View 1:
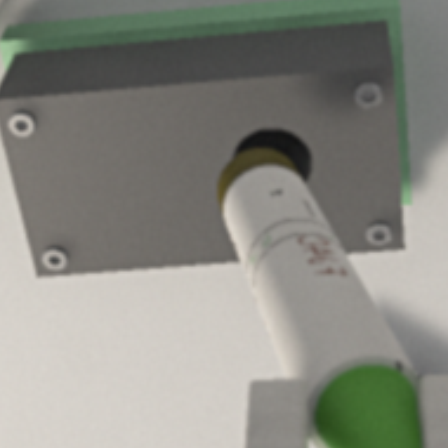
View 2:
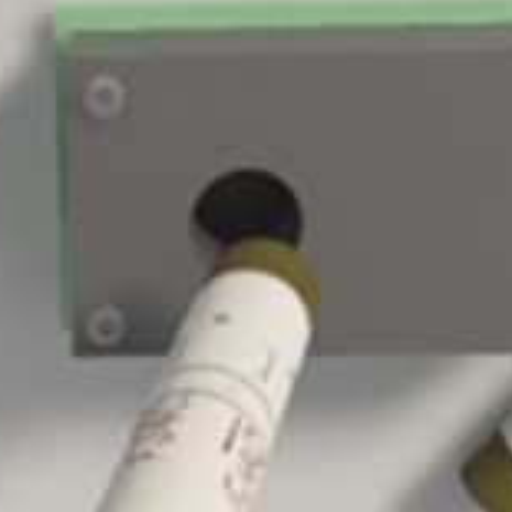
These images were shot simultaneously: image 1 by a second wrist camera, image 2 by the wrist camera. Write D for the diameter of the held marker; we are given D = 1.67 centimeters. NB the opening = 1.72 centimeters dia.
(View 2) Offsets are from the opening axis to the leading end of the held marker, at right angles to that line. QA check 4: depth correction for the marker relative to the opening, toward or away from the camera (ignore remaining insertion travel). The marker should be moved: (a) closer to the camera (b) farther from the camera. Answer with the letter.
a

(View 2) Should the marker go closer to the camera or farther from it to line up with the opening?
Closer

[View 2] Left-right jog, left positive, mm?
1.1 mm

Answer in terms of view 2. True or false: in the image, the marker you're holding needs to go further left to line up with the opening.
True

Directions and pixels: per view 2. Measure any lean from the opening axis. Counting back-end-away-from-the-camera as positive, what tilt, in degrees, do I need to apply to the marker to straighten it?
-7 degrees

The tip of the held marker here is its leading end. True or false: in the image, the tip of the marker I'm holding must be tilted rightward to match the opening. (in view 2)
False
